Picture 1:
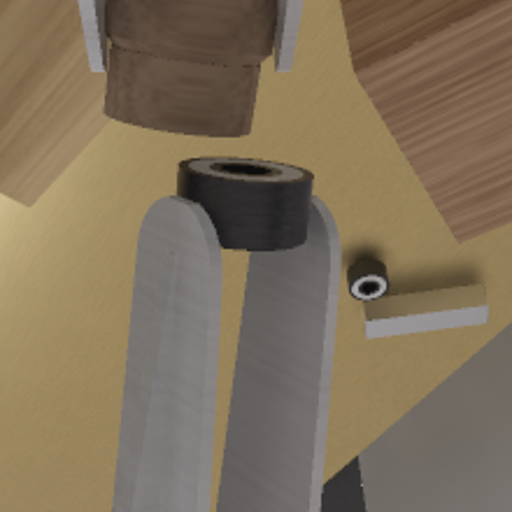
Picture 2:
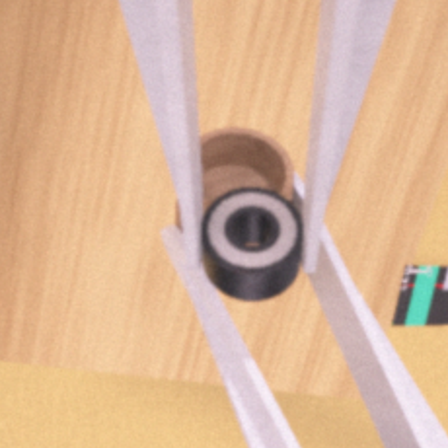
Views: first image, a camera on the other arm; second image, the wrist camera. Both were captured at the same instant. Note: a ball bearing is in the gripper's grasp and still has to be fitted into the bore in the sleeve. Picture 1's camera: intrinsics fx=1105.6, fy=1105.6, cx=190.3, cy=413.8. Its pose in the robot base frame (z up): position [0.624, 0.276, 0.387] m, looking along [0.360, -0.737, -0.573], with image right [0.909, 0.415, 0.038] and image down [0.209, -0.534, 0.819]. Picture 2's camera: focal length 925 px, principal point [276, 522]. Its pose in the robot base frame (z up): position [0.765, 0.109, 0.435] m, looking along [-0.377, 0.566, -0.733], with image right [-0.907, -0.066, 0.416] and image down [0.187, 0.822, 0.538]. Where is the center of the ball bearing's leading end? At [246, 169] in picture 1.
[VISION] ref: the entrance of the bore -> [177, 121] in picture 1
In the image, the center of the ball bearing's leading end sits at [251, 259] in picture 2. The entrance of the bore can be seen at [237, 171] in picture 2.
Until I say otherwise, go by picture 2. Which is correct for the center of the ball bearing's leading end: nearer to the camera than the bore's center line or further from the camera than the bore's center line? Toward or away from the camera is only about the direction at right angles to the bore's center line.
nearer
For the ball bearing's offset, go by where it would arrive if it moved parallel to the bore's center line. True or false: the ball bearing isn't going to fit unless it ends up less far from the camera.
False
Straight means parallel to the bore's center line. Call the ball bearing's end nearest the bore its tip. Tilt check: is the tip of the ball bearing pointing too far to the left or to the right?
right
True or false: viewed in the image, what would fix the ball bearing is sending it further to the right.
False
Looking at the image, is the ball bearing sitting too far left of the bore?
No
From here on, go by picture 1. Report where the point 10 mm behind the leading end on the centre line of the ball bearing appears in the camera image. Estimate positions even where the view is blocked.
[240, 233]
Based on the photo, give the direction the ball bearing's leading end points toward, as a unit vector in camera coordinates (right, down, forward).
[0.07, -0.92, -0.38]
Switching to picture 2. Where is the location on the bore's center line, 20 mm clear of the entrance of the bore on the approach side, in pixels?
[241, 100]
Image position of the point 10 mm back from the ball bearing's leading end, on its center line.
[252, 229]
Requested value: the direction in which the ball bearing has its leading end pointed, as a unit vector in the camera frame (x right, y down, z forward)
[-0.04, 0.32, 0.95]
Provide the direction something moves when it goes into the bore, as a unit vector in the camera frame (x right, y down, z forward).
[-0.08, 0.37, 0.93]
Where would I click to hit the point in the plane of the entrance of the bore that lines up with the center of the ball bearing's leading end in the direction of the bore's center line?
[251, 265]
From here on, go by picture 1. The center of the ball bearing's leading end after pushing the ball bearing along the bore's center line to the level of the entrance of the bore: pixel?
[248, 154]
